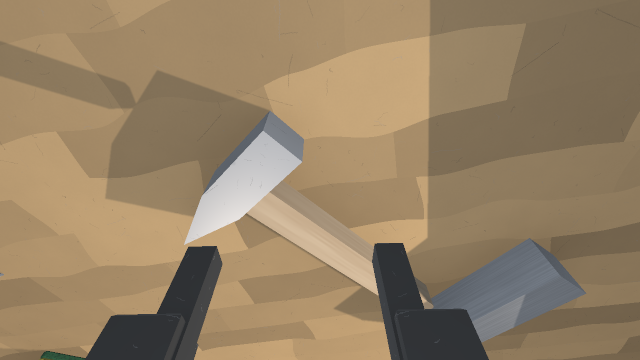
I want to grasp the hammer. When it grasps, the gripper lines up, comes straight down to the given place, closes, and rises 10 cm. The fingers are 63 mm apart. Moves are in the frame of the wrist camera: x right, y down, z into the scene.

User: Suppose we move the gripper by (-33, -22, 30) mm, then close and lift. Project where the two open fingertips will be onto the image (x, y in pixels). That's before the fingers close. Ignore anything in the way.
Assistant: (176, 196) and (297, 194)

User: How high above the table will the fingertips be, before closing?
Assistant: 17 mm

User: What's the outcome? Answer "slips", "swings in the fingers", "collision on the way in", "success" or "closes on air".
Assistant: success

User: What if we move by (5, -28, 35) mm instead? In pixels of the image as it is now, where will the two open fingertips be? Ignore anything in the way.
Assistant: (252, 184) and (369, 182)

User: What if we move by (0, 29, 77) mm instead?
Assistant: (260, 266) and (351, 265)

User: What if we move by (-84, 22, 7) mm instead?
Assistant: (34, 299) and (178, 296)

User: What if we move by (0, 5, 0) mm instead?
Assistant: (220, 265) and (372, 262)

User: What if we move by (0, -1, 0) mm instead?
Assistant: (220, 251) and (372, 248)

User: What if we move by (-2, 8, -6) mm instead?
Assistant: (210, 277) and (372, 274)

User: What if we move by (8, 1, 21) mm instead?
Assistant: (251, 245) and (380, 242)

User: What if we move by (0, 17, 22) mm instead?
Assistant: (236, 275) and (364, 273)
